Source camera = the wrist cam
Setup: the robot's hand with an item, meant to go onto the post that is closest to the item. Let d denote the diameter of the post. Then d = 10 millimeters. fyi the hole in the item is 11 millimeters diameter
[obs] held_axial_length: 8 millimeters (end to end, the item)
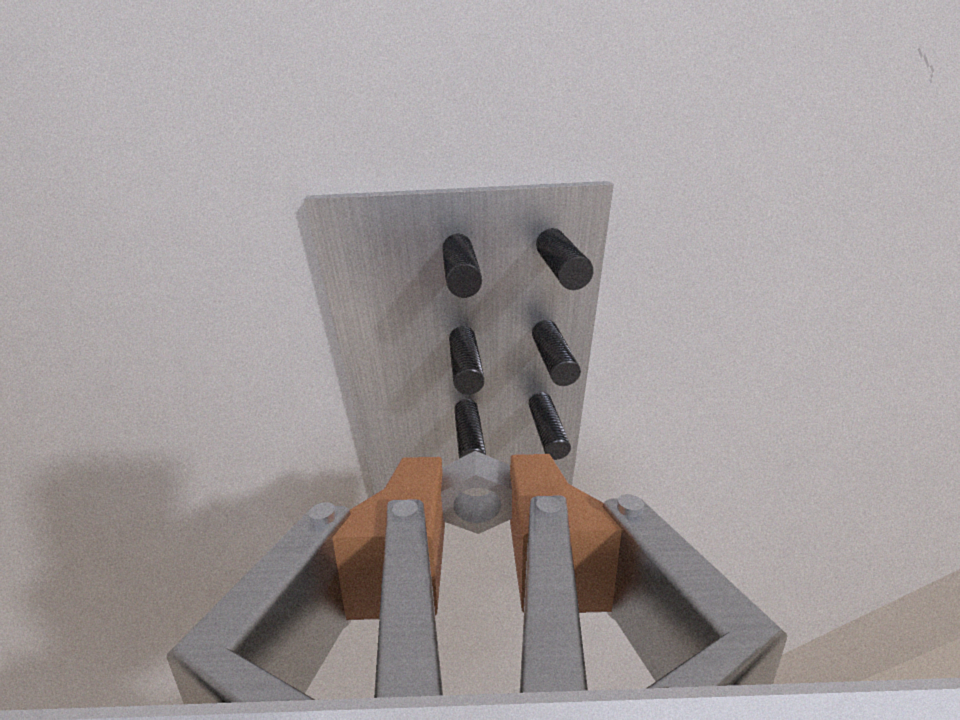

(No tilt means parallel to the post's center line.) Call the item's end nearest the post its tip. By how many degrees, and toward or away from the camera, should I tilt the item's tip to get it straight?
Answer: 6.2 degrees, toward the camera.
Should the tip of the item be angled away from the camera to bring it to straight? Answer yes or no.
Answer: no
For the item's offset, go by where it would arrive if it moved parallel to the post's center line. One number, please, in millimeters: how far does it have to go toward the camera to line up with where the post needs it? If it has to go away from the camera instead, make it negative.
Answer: +5.1 mm
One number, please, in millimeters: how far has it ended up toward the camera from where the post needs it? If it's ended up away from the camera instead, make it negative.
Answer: -5.1 mm
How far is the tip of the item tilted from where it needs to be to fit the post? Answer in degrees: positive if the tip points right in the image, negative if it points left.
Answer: +4.5°
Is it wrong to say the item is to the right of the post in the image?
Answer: Yes
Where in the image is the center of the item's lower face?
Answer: (476, 479)
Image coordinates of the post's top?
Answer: (469, 382)
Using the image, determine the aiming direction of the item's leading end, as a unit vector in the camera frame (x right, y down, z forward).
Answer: [-0.02, -0.45, 0.89]
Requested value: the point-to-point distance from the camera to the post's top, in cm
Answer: 12.9 cm
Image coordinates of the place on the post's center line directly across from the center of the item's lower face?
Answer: (482, 464)
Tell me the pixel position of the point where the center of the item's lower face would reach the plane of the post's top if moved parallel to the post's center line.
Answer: (465, 396)
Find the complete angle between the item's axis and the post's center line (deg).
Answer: 7.6 degrees
